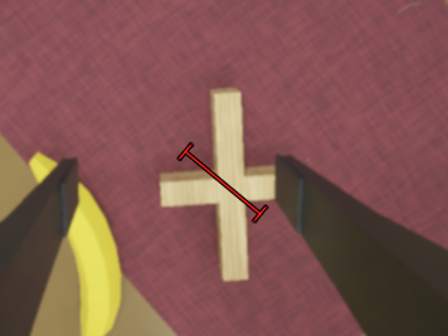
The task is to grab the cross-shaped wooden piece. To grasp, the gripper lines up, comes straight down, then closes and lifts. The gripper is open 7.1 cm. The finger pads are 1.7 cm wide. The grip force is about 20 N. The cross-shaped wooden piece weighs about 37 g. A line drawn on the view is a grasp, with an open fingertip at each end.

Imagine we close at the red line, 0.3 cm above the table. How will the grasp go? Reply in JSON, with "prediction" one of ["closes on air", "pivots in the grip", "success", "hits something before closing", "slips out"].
{"prediction": "success"}
